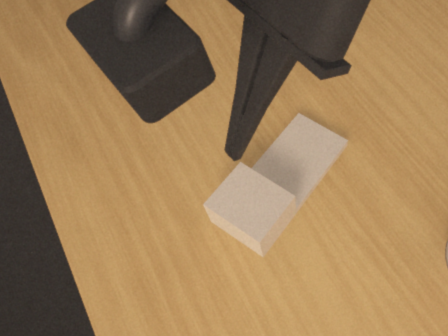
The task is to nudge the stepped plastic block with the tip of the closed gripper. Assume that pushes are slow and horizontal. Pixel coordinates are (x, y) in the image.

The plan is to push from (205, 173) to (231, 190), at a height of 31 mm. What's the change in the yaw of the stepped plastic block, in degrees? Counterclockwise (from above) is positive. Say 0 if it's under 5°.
10
